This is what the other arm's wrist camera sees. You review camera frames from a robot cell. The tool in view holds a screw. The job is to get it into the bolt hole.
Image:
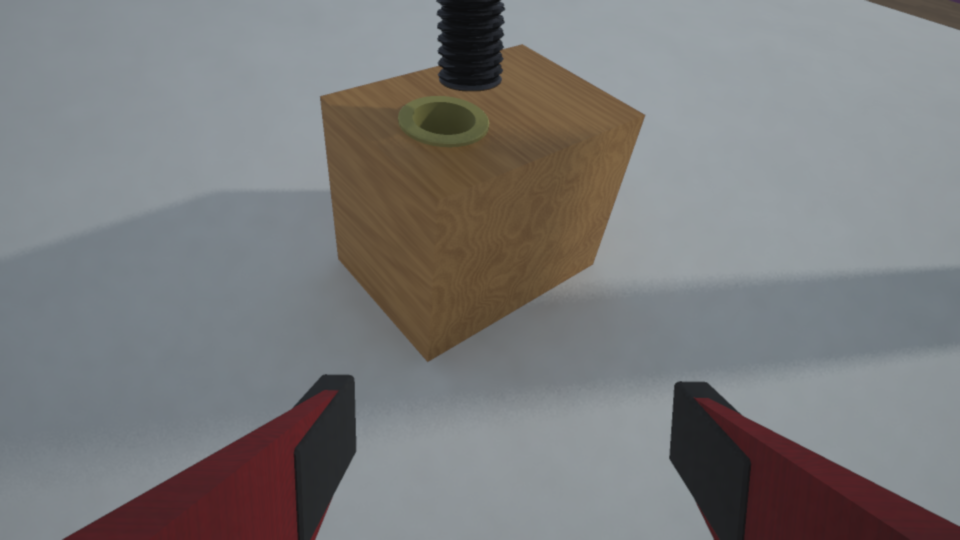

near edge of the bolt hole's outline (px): [442, 134]
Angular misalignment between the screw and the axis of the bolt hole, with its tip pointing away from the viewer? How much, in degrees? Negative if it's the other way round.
-8
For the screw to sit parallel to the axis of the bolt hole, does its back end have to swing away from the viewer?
no
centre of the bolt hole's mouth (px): [444, 117]
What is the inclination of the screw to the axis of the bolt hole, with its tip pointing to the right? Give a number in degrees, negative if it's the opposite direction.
5
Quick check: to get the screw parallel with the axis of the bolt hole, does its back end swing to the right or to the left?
right
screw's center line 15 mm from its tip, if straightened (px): [475, 32]
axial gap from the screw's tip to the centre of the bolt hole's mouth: 12.8 mm
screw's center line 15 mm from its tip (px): [470, 29]
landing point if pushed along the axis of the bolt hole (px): [466, 119]
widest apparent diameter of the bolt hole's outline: 64 px
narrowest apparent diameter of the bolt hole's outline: 33 px
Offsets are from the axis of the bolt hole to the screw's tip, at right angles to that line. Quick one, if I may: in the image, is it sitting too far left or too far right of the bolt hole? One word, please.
right
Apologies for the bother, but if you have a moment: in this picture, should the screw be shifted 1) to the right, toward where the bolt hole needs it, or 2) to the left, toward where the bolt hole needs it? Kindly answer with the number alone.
2
